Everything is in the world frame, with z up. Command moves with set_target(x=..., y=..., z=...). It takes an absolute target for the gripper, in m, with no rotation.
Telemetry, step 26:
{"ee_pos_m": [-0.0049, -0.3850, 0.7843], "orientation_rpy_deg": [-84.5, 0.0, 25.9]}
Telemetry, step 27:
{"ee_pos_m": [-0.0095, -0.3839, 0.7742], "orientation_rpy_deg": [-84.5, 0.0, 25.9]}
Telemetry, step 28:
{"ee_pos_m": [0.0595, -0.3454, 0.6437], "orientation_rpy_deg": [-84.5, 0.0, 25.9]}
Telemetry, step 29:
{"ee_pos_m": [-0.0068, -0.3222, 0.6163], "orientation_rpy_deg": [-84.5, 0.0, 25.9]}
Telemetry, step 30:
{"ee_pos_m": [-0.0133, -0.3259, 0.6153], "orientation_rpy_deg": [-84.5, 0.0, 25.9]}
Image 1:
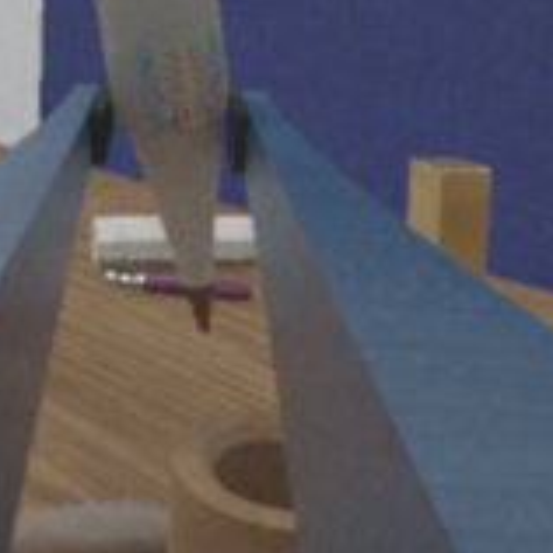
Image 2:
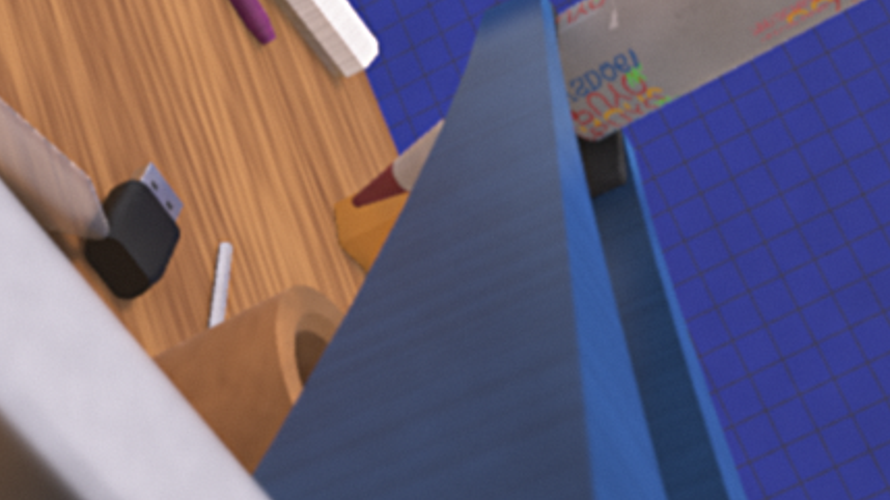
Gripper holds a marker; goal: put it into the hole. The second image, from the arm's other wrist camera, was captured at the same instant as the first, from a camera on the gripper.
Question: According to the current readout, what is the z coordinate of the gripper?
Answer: 0.6153
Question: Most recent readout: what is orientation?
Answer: [-84.5, 0.0, 25.9]
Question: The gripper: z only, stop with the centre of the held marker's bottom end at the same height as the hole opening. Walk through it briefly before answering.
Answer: Now at [-0.0133, -0.3259, 0.6153]
Move by [0.0000, 0.0000, -0.0060]
x: -0.0133 + 0.0000 = -0.0133
y: -0.3259 + 0.0000 = -0.3259
z: 0.6153 - 0.0060 = 0.6093
Final answer: set_target(x=-0.0133, y=-0.3259, z=0.6093)
